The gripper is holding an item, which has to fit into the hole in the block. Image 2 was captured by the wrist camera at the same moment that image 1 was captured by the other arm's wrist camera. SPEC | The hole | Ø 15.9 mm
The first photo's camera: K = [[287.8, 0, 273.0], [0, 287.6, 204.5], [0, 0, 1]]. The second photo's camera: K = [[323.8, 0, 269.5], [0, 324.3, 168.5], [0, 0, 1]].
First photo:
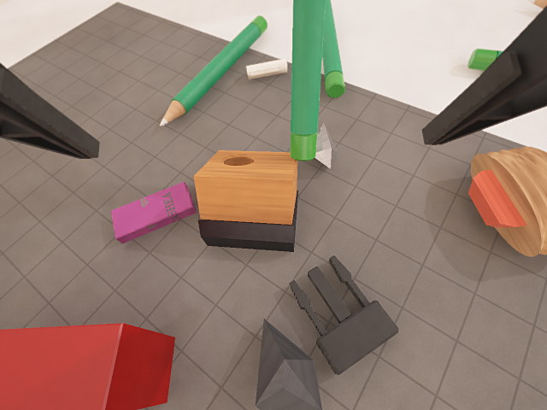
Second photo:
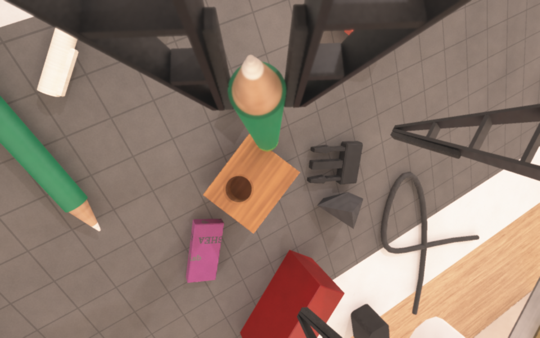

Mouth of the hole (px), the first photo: (238, 159)
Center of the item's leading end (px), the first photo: (302, 157)
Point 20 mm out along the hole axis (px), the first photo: (235, 121)
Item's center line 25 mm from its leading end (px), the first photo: (304, 107)
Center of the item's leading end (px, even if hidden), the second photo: (267, 140)
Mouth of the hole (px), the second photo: (238, 189)
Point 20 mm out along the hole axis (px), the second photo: (234, 191)
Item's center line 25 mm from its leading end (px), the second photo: (266, 135)
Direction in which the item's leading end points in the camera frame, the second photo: [0.01, 0.01, 1.00]
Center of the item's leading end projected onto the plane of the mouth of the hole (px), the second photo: (267, 140)
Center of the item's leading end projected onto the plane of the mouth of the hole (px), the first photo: (302, 159)
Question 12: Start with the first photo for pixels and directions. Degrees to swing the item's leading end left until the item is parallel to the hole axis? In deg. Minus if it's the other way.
0
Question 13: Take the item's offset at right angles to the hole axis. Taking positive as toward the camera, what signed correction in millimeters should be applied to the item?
-1.2 mm
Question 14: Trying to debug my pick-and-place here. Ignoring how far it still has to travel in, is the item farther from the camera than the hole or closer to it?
Closer
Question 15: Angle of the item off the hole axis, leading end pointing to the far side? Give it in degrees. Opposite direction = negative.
0
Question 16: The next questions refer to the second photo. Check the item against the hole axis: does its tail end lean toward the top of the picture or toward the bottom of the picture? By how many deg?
0°
